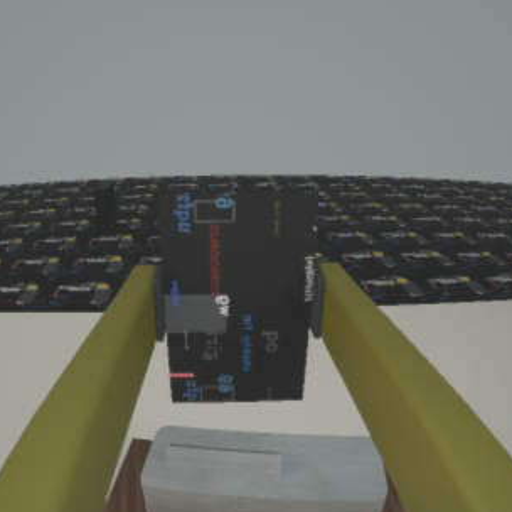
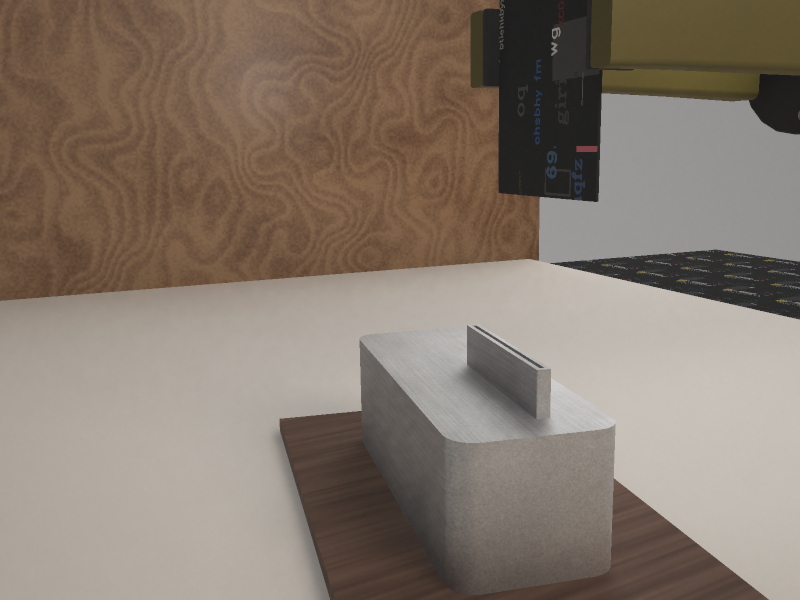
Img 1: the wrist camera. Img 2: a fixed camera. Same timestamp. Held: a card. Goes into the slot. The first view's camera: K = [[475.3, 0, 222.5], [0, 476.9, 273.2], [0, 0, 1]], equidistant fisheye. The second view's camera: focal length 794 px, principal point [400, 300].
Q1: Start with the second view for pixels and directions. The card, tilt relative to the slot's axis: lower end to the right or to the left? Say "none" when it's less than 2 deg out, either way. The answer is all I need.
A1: none
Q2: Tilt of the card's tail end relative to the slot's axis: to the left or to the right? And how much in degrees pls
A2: 0 deg
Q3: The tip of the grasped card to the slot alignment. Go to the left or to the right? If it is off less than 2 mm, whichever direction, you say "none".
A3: Left
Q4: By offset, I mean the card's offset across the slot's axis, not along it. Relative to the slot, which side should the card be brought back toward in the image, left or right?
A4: Left
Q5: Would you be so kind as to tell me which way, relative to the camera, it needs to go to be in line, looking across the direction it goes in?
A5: Toward the camera
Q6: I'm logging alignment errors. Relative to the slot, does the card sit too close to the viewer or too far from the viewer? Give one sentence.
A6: It sits too far from the viewer.
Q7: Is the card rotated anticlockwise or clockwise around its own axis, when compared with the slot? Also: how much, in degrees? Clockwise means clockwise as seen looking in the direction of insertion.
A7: Anticlockwise, 8 deg
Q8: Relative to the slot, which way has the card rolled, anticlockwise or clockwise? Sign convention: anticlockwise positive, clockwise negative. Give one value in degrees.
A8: 8
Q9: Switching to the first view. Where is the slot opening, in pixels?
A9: [223, 449]
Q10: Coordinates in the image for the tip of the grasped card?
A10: [237, 401]
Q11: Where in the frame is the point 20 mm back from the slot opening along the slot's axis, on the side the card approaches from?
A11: [223, 418]
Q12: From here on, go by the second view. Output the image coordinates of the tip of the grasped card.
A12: [543, 197]
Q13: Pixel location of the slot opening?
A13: [504, 344]
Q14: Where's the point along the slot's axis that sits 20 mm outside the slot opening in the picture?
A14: [505, 278]
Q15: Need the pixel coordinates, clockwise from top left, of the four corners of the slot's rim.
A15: [473, 326], [477, 325], [543, 366], [538, 367]
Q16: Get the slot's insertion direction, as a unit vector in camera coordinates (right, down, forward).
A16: [0.02, 0.98, 0.19]
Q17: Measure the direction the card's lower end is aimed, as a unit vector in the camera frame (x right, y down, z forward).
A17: [0.02, 0.98, 0.19]
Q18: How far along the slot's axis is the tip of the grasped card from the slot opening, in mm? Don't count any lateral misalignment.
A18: 43 mm
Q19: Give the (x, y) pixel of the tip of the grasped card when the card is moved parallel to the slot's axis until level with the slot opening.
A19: [540, 334]
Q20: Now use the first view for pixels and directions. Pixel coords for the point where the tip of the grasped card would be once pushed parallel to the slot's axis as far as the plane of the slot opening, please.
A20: [236, 473]
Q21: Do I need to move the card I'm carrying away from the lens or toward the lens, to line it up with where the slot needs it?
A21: I need to move it away from the lens.
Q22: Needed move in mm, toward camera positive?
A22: -16 mm
